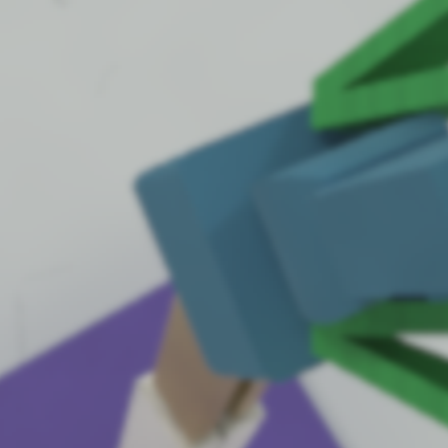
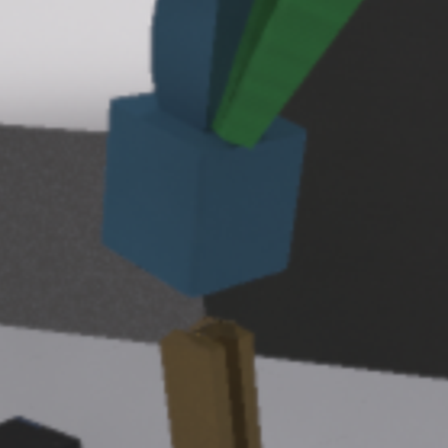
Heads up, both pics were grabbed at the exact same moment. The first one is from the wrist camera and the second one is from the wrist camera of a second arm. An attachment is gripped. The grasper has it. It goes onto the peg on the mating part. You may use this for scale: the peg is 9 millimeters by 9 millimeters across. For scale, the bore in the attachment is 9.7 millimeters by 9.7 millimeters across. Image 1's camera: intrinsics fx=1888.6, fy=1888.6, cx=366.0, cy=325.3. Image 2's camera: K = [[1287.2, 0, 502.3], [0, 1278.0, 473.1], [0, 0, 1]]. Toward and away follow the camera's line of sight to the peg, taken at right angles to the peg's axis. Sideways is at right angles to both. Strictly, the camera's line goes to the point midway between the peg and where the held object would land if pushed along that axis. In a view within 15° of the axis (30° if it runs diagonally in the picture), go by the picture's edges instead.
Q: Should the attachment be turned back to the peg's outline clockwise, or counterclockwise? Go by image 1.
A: counterclockwise
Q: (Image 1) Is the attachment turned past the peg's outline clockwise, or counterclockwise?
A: clockwise
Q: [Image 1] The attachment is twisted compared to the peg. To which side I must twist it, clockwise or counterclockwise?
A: Counterclockwise
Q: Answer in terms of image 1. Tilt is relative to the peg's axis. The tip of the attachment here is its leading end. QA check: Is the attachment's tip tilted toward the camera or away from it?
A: The tip is tilted 9° away from the camera.
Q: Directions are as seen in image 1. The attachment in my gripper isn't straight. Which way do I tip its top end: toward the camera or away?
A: Away from the camera.
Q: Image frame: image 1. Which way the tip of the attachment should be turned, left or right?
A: It should be turned to the right.
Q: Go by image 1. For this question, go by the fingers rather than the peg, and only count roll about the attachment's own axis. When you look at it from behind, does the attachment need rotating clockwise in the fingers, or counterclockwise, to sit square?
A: clockwise
